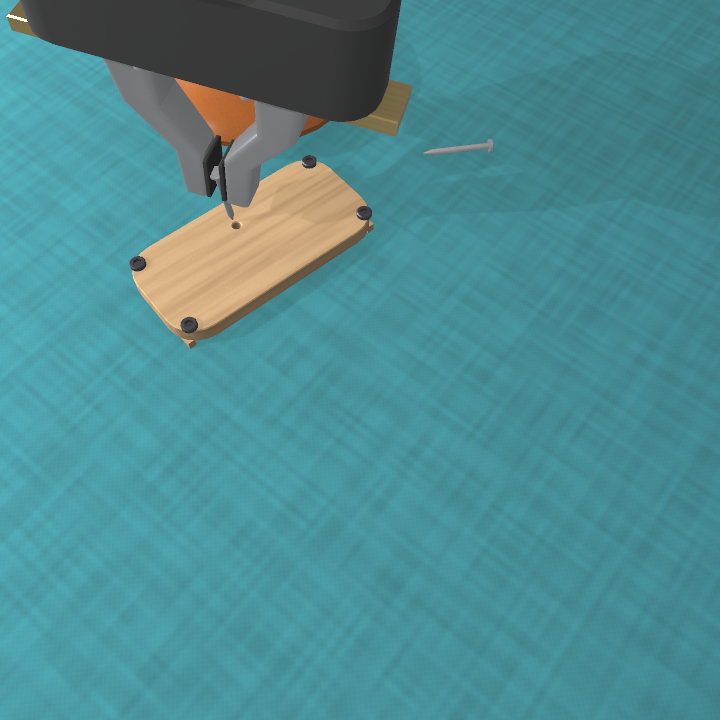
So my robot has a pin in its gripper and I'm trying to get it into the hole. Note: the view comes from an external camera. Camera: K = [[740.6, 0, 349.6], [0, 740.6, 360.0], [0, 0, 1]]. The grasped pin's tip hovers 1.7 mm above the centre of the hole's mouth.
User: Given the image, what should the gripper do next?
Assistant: Tilt the pin's tail end 3.8° to the right and 6.1° away from the viewer, pivoting on its lower end. Shift the pin 1 mm to the right and 2 mm toward the viewer. Then slide it straight in.
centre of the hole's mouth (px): x=236, y=225
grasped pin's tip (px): x=232, y=219
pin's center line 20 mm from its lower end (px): x=222, y=190
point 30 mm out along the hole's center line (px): x=225, y=172
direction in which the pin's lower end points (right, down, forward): [0.05, 0.38, 0.92]
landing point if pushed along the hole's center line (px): x=233, y=222
